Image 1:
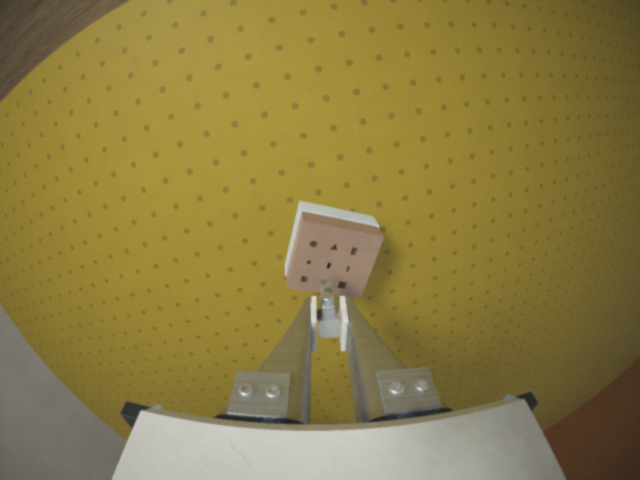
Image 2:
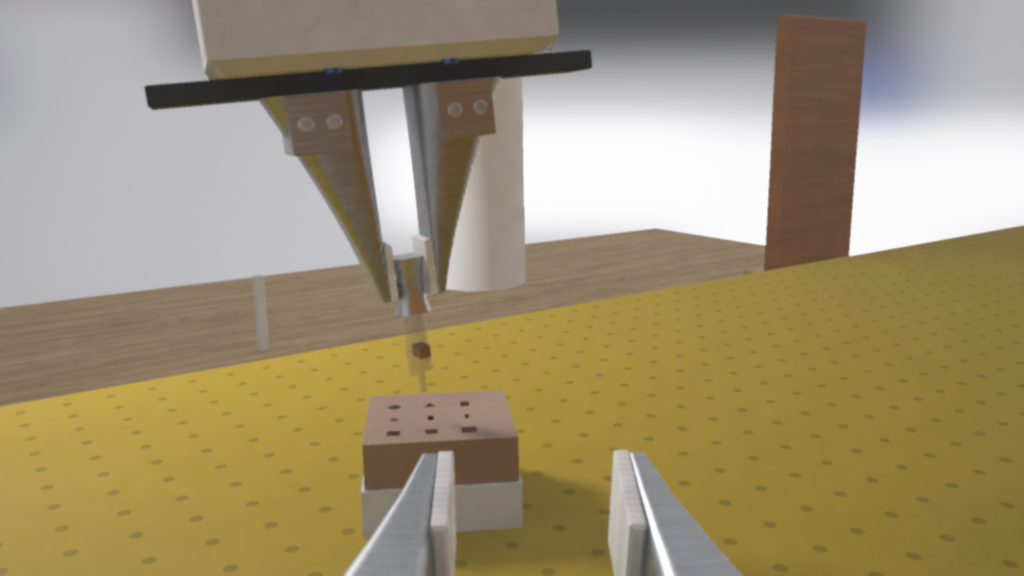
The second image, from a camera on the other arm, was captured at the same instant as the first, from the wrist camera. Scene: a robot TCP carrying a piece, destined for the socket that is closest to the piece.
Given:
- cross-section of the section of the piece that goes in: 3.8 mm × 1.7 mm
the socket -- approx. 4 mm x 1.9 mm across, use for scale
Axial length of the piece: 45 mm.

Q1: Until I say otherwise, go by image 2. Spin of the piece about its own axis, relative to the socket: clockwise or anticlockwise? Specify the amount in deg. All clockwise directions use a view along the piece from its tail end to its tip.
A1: Unclear from this view: probably between 14° anticlockwise and 55° anticlockwise. A closer look or another angle would help.

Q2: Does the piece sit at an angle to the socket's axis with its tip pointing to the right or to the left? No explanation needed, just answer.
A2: Right

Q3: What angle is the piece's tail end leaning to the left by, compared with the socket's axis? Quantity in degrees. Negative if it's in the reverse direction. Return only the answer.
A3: 5

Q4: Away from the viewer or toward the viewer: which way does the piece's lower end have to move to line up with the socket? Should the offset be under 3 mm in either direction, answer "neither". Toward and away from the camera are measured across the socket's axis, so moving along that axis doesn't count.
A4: neither

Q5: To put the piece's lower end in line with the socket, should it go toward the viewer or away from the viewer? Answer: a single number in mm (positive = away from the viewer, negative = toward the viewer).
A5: 0.8

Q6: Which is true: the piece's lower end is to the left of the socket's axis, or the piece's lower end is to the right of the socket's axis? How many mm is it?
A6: Left, 2.2 mm

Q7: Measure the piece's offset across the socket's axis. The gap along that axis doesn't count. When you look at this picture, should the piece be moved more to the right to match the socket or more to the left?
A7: right

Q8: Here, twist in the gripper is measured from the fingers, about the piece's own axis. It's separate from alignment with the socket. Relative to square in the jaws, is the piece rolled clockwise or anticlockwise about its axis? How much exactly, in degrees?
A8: Hard to tell from this view: somewhere between 9° clockwise and 32° anticlockwise. A closer look or another angle would help.

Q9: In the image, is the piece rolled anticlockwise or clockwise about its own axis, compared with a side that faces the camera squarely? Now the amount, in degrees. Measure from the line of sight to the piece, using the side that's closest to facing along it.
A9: Hard to tell from this view: probably between 8° anticlockwise and 48° anticlockwise. I'd look again from closer, or from another side.
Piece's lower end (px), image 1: x=326, y=275
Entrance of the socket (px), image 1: x=328, y=265
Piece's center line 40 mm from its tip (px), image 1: x=330, y=321
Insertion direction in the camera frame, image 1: [-0.10, -0.44, 0.89]
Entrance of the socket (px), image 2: x=430, y=417
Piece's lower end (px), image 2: x=423, y=390
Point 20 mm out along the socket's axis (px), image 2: x=428, y=360
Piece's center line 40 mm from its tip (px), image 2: x=408, y=271
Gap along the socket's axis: 9.8 mm
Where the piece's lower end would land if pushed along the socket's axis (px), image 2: x=424, y=419
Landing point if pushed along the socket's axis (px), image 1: x=324, y=266
